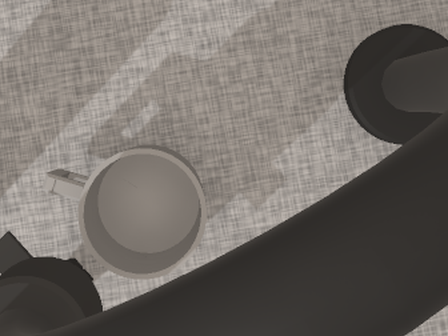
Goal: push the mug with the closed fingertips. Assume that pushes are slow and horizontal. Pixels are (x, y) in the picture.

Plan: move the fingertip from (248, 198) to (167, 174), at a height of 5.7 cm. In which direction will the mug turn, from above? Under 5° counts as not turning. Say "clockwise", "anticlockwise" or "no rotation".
anticlockwise
